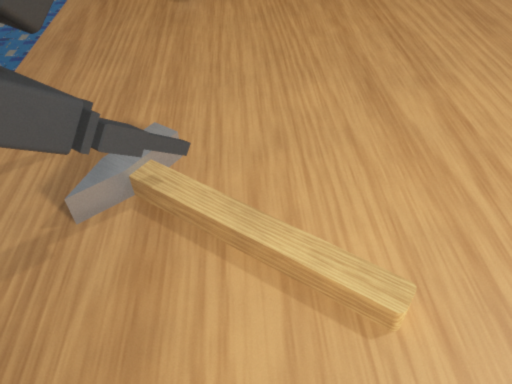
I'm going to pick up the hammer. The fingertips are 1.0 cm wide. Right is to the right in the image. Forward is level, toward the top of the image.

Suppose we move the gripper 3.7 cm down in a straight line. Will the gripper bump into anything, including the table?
Yes.
